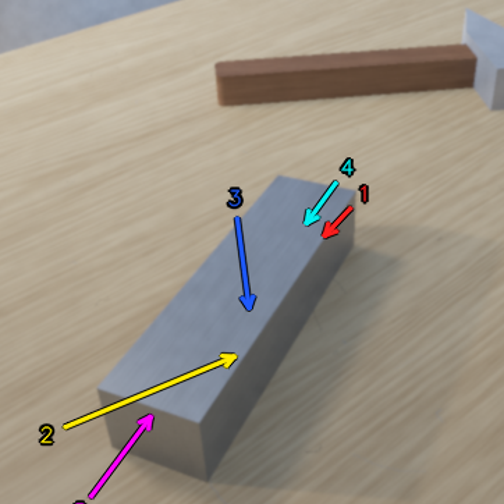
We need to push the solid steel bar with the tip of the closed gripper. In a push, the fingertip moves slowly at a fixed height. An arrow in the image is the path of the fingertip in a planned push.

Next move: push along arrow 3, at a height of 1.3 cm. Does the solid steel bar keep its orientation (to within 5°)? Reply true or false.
false
